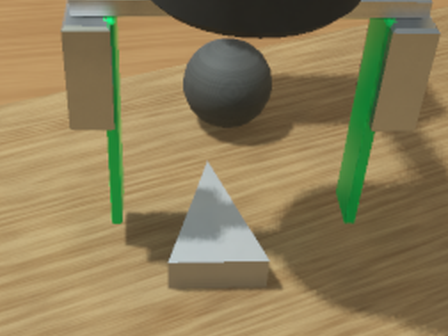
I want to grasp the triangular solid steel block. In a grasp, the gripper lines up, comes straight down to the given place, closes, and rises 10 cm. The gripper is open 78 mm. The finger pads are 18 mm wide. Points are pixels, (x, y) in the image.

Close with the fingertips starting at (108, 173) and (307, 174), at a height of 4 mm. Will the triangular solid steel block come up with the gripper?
Yes.
